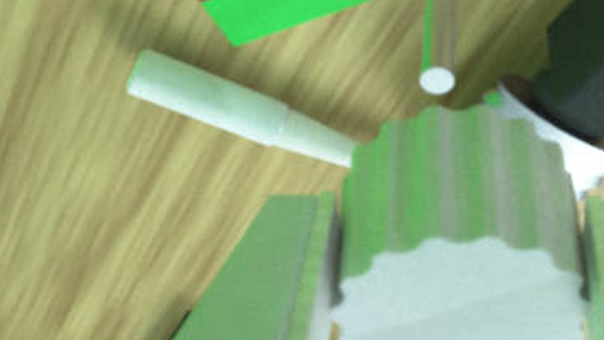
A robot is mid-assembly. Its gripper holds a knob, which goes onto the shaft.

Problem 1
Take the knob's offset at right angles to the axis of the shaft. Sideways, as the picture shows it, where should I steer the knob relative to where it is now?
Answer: Further left

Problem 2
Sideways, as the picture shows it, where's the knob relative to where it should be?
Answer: Too far right

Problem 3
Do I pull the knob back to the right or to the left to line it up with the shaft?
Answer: left

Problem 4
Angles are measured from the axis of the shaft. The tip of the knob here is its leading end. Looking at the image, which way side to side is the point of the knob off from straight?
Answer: Left

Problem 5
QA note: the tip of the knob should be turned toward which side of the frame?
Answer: Right

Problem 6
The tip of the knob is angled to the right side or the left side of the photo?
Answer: It is angled to the left side.

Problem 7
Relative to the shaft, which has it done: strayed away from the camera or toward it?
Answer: toward

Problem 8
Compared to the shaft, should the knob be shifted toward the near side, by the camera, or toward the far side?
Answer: Toward the far side, 5 mm.
